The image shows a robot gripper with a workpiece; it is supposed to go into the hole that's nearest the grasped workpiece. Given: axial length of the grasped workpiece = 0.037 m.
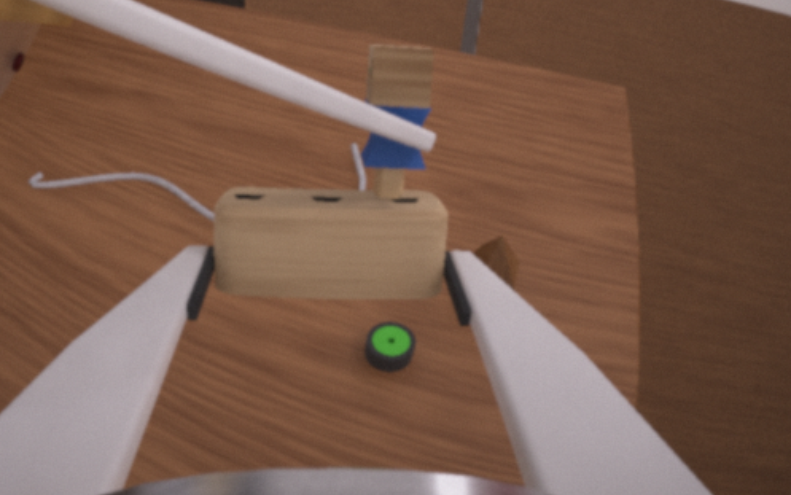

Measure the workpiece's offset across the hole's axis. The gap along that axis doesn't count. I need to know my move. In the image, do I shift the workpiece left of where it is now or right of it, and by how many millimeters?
Right of it, 3.9 mm
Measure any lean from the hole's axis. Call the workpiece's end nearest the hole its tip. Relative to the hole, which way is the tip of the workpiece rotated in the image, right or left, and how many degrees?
Left, 2 degrees
